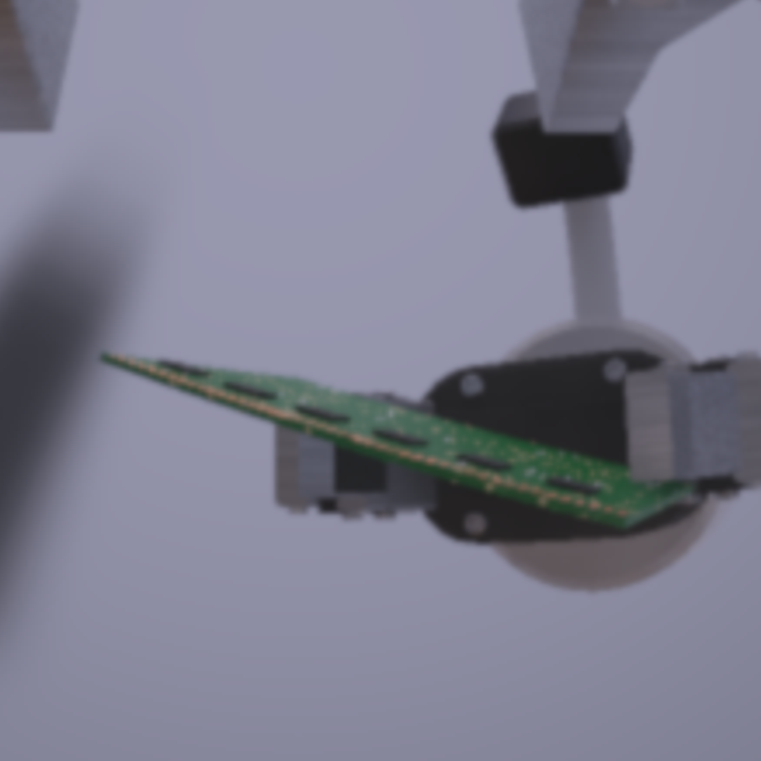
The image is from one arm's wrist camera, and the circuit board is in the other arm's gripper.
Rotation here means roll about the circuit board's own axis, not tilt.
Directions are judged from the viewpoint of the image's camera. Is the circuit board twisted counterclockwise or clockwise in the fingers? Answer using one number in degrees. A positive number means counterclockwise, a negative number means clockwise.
-18
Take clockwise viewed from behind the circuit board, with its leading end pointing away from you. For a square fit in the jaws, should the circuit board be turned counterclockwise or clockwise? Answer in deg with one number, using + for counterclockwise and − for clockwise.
-18
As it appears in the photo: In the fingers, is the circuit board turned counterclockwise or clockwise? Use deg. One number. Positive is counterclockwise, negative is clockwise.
-18
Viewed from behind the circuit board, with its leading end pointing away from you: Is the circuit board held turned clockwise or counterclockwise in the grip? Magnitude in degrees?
Counterclockwise, 18 degrees
